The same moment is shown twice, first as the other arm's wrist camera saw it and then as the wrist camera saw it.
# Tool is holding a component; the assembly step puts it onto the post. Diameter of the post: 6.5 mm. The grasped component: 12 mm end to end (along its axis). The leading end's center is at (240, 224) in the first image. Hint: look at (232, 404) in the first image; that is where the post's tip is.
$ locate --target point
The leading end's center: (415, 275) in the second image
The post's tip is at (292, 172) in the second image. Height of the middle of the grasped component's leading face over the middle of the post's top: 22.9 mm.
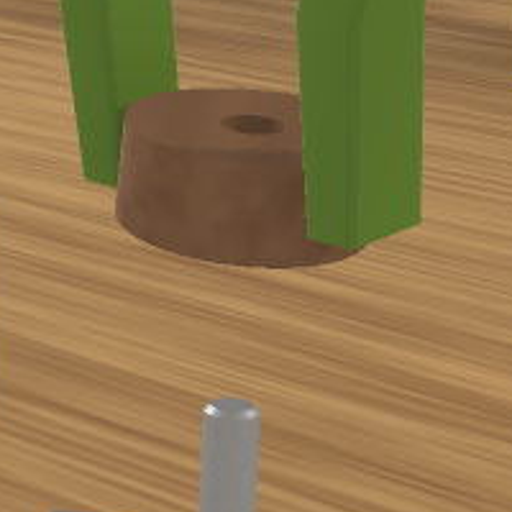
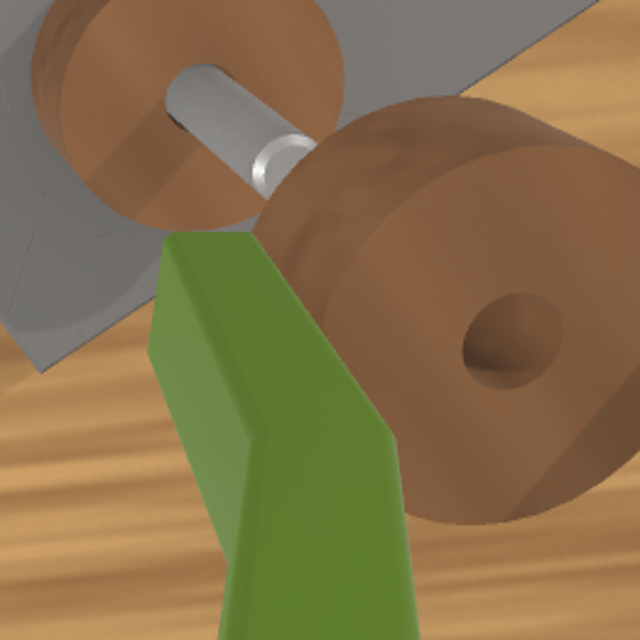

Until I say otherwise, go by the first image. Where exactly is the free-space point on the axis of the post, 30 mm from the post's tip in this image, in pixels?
(243, 164)
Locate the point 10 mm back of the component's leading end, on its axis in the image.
(250, 144)
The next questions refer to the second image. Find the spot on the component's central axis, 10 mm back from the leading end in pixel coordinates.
(492, 327)
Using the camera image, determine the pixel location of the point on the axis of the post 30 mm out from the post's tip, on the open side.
(453, 303)
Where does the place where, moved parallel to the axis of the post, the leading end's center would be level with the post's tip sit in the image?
(298, 179)
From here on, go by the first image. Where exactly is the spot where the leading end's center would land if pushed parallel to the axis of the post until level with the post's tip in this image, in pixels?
(231, 406)
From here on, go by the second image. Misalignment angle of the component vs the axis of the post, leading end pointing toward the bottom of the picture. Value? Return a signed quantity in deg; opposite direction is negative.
0
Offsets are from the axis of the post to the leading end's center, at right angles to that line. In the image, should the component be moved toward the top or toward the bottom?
Top
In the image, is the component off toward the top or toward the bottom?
Bottom
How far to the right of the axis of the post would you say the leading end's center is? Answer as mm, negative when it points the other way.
+0.6
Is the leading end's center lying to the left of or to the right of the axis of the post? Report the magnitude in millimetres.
right, 0.6 mm
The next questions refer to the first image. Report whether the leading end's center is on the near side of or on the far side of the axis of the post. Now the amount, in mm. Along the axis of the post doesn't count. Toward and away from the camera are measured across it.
near side, 0.8 mm
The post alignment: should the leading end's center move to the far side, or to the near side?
far side
